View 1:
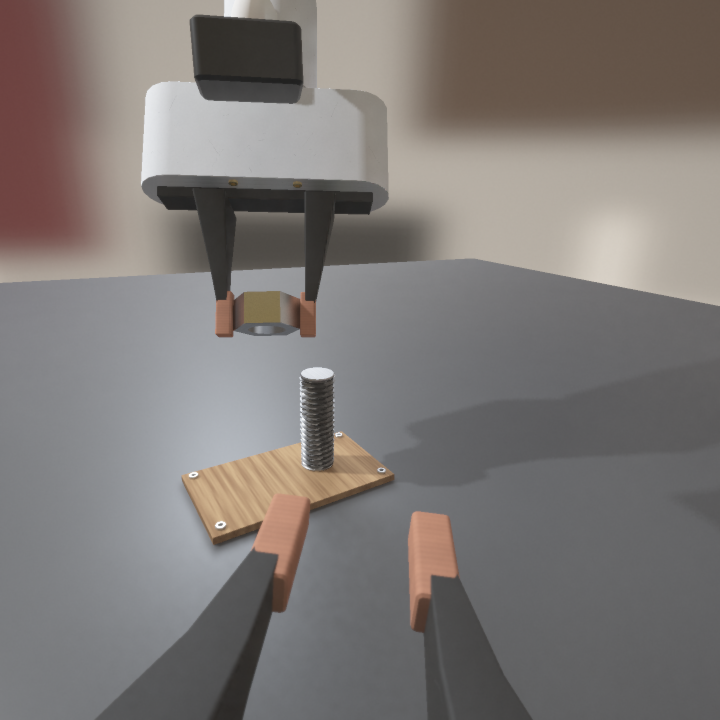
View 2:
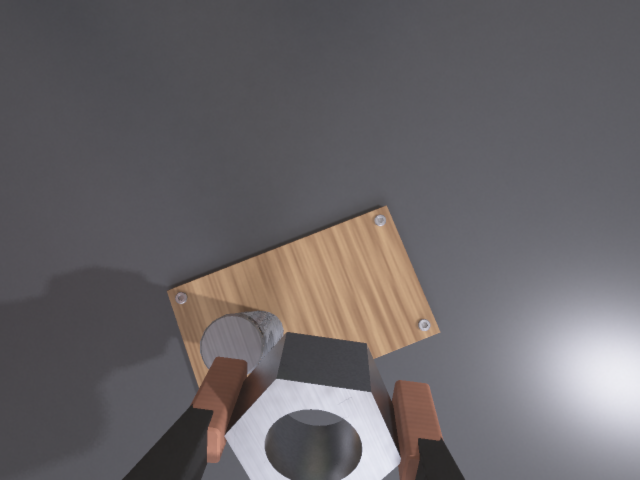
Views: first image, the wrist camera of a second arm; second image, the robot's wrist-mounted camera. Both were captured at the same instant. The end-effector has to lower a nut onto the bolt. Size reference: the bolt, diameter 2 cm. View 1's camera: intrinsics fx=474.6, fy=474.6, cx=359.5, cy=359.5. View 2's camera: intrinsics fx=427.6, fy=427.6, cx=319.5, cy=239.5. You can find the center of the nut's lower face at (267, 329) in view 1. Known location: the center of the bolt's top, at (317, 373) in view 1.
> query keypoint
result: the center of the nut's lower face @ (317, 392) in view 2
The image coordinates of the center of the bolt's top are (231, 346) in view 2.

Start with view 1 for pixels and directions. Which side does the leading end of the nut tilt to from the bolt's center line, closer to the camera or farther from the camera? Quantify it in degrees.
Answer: 28.4° closer
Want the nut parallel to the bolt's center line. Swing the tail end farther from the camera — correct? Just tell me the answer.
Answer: no
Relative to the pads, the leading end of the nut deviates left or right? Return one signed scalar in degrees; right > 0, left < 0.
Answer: 1.6
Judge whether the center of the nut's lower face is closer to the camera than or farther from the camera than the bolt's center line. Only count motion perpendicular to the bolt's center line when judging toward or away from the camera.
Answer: farther
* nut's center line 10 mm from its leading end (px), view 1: (266, 312)
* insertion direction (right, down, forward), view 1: [-0.03, 0.94, 0.34]
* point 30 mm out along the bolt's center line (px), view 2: (202, 359)
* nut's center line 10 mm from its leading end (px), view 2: (315, 423)
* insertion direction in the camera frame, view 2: [0.02, 0.15, 0.99]
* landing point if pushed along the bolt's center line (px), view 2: (319, 376)
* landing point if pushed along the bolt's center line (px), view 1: (268, 369)
